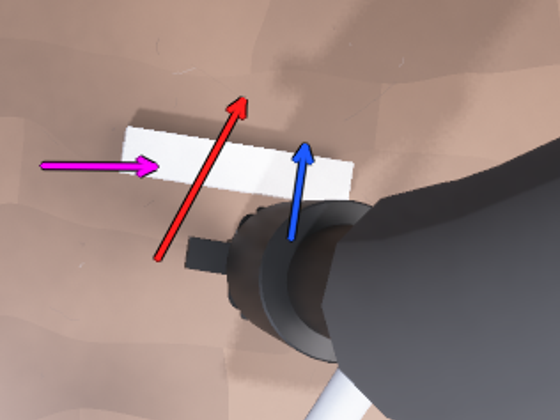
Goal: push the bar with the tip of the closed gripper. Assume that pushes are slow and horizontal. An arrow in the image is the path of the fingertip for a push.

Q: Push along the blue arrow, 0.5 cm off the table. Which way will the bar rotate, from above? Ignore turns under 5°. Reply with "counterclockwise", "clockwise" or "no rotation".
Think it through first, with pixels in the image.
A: The push goes from (291, 238) to (305, 146).
In the image, it goes mostly up.
The center of mass is at (234, 167).
The push's line passes right of the center of mass.
Pushing up, right of the center of mass, turns it counterclockwise.
Answer: counterclockwise
